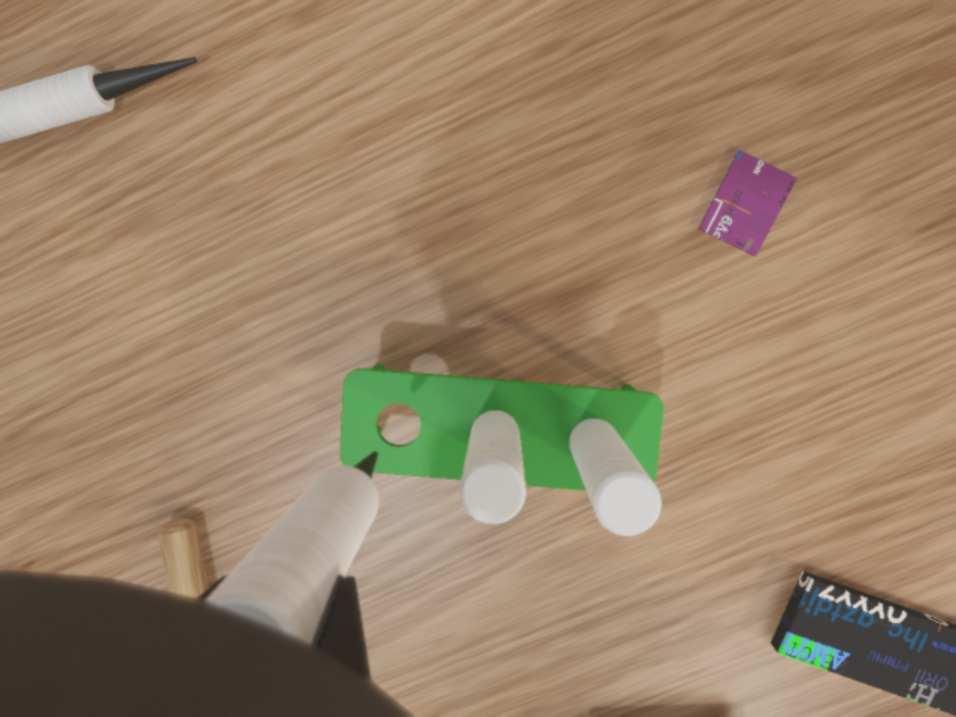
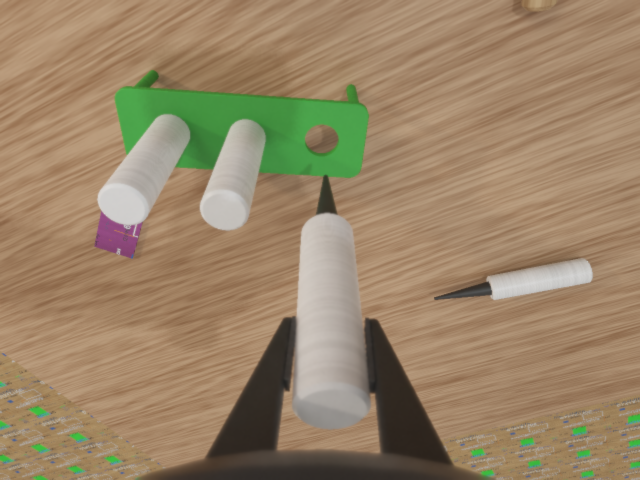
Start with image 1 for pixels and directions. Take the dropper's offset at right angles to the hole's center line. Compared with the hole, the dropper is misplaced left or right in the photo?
Left
